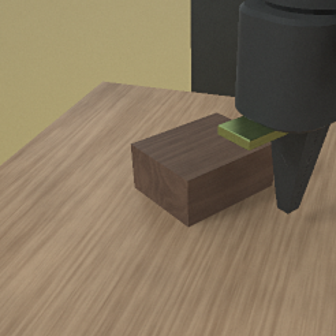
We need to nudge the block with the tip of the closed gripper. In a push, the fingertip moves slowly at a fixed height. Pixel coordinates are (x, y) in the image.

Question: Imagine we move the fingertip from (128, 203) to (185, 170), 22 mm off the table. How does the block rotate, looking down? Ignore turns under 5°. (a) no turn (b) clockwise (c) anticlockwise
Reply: a
